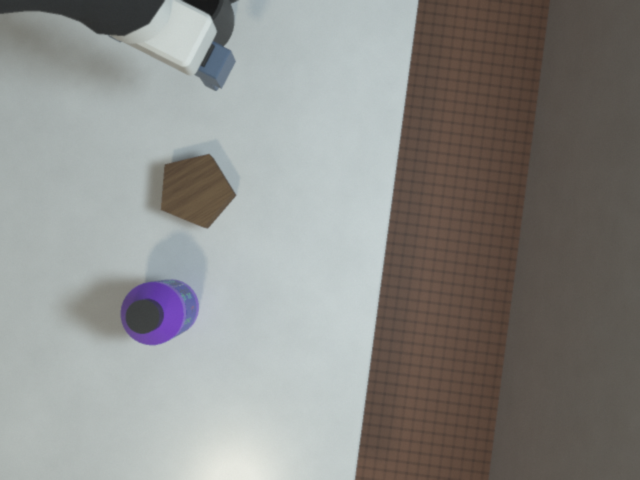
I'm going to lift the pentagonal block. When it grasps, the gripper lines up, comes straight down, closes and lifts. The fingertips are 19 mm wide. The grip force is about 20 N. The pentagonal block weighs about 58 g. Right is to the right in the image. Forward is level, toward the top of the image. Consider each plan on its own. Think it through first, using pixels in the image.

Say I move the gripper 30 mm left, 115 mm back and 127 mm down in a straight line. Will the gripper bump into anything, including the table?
Path of the gripper's tip: (168, 54) to (163, 211)
Height above the table: 145 mm to 19 mm
After 159 mm, a finger hits the pentagonal block at (211, 215).
Answer: Yes

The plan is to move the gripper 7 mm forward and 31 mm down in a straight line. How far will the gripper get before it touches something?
Path of the gripper's tip: (168, 54) to (175, 56)
Height above the table: 145 mm to 115 mm
Nothing is in the way.
Answer: All the way

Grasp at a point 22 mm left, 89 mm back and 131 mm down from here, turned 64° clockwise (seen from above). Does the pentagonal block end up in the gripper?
Open fingertips: (172, 222) and (174, 147)
Their height above the table: 14 mm
Way in: clear.
The fingers overlap it by 17 mm from their tips.
Width at the pads: 51 mm
Once gripped, the pads press on it about 20° from head-on.
Weight: about 58 g
Center of mass: (196, 191), 24 mm horizontally from the middle of where it's gripped
The pads can hold that.
Answer: Yes

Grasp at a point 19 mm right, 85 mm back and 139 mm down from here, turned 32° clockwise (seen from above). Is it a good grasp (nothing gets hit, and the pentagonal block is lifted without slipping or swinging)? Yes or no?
Open fingertips: (198, 149) and (236, 212)
Their height above the table: 6 mm
Way in: clear.
The fingers overlap it by 24 mm from their tips.
Width at the pads: 52 mm
Once gripped, the pads press on it about 20° from head-on.
Weight: about 58 g
Center of mass: (196, 191), 24 mm horizontally from the middle of where it's gripped
The pads can hold that.
Answer: Yes

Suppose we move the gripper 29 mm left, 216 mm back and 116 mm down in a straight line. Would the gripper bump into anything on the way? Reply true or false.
Path of the gripper's tip: (168, 54) to (162, 318)
Height above the table: 145 mm to 29 mm
After 215 mm, the body of the gripper hits the bottle at (137, 300).
Answer: true

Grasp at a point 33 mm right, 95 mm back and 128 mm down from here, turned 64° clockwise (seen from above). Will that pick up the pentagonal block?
Open fingertips: (229, 228) and (231, 153)
Their height above the table: 18 mm
Way in: clear.
The fingers overlap it by 13 mm from their tips.
They meet a corner or a slope.
That's too steep for friction to hold.
Answer: No

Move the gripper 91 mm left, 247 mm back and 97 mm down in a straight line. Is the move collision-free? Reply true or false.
Path of the gripper's tip: (168, 54) to (88, 355)
Height above the table: 145 mm to 49 mm
After 178 mm, a finger hits the bottle at (157, 289).
Answer: false

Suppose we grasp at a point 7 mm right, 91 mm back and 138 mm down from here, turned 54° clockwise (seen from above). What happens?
Open fingertips: (199, 150) and (210, 223)
Their height above the table: 7 mm
Way in: a finger hits the pentagonal block at (199, 225).
Answer: A finger hits the pentagonal block on the way in.
